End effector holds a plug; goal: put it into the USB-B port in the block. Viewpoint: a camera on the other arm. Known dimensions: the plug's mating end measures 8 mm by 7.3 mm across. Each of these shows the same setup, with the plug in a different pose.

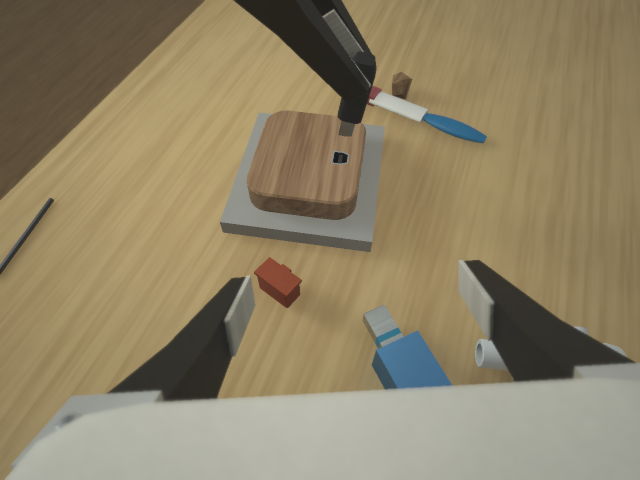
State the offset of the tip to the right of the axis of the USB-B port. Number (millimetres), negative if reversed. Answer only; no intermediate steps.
+1.9
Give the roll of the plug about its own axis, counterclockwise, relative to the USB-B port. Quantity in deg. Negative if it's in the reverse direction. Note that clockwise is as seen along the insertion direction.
-1
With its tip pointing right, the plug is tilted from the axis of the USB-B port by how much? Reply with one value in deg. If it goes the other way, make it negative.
-8
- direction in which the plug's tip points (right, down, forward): [-0.15, 0.50, 0.85]

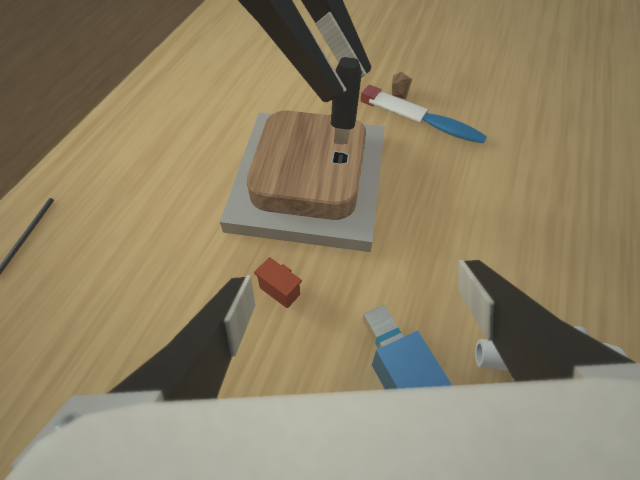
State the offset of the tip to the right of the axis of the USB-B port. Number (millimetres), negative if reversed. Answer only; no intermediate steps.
0.0
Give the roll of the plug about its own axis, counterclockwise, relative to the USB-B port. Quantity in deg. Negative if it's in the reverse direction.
-1
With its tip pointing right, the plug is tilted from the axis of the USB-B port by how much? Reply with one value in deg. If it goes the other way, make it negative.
-2
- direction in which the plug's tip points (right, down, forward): [-0.04, 0.61, 0.79]
